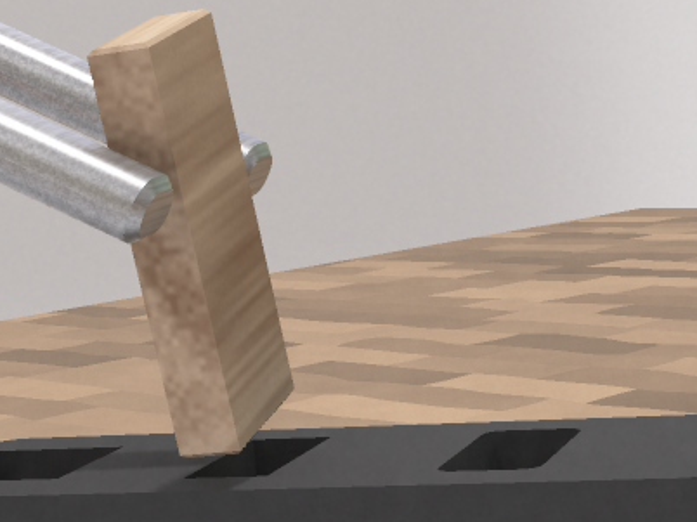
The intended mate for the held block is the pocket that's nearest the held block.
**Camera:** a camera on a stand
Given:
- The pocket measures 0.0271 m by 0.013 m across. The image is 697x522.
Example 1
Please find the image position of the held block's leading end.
[240, 425]

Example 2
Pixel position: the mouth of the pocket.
[259, 457]

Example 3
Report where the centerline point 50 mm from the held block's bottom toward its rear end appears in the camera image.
[165, 97]

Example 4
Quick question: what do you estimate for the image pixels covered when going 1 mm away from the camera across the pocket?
1.3

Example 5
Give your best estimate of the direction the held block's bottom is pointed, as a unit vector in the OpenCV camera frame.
[0.19, 0.96, 0.19]

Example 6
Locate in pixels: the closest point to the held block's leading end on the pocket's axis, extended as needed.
[256, 417]

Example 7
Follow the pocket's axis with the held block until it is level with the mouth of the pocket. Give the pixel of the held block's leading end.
[243, 465]

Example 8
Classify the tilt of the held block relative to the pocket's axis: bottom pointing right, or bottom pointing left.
Right

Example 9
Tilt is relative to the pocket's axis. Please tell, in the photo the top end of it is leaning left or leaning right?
left

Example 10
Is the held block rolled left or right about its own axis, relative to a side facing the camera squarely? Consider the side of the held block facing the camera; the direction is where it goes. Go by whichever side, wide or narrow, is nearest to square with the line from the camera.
Left

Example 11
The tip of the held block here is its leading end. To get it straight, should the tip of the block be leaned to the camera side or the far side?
Lean it 9° to the camera side.

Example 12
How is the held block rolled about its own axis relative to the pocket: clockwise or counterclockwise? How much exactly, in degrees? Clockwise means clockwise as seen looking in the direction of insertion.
0°

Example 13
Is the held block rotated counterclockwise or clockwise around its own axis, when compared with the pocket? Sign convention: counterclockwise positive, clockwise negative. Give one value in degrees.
0

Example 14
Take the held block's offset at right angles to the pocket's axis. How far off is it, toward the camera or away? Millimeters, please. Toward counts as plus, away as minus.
+5.1 mm

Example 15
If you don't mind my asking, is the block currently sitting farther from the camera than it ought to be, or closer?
closer
